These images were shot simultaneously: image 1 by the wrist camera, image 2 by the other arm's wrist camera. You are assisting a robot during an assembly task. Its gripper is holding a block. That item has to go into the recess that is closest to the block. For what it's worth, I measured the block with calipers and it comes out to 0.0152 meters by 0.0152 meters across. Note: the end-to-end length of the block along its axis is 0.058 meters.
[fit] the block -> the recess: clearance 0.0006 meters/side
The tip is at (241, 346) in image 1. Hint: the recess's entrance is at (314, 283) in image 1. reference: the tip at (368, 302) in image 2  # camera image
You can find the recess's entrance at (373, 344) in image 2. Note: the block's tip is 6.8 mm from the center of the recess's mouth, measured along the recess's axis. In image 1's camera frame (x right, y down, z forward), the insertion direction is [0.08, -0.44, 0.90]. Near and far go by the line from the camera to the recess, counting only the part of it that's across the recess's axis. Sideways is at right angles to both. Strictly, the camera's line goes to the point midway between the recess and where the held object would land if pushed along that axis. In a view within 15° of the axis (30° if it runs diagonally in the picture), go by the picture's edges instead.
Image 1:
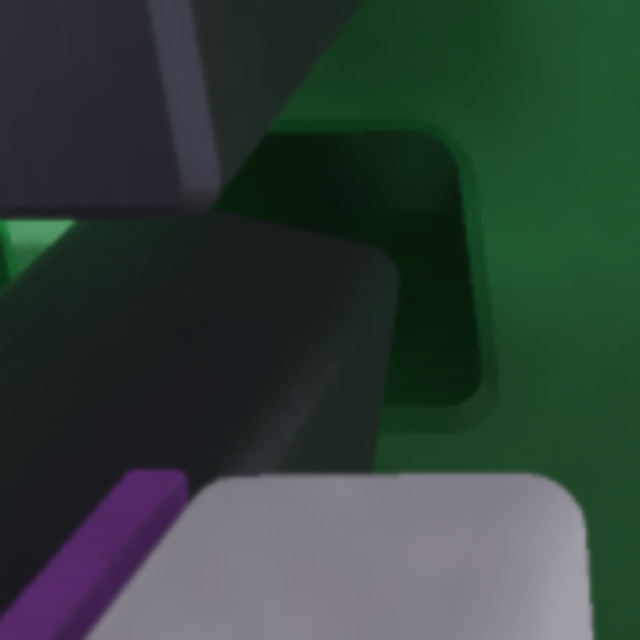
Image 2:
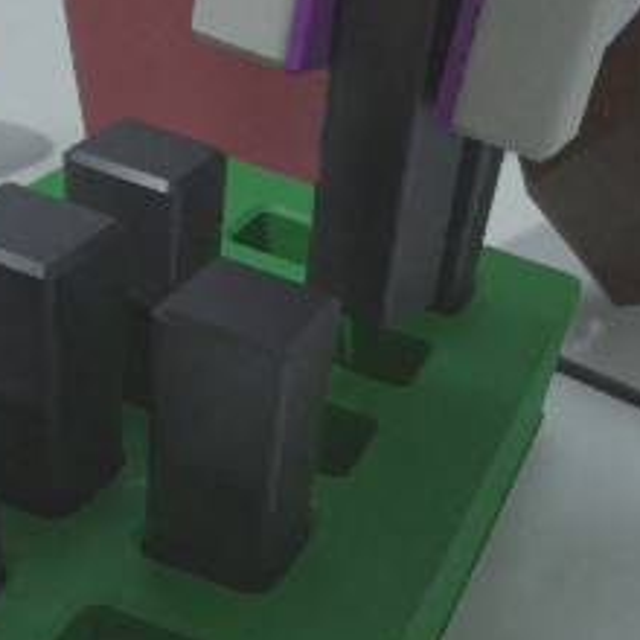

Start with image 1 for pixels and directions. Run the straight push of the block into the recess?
No. Swing the block's back end 3° right, pivoting on its tip. Roll it 14° counterclockwise, as seen from its back end. Shift the block 1.5 mm right and 1.1 mm towards the camera. Then push it straight in.
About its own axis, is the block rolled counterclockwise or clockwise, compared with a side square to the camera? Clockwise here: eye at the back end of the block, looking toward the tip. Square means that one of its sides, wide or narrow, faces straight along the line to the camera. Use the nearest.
counterclockwise
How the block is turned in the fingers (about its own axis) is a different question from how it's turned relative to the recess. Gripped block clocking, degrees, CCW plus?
-14°
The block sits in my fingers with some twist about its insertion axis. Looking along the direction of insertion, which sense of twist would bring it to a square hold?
Counterclockwise
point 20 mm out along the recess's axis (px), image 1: (193, 490)
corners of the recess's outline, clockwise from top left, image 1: (137, 143), (449, 138), (483, 416), (190, 417)
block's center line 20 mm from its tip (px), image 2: (387, 172)
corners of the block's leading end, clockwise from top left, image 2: (307, 298), (357, 274), (427, 305), (381, 332)
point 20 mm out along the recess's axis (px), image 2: (395, 224)
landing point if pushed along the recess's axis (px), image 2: (361, 340)
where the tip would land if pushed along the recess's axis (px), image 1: (280, 284)
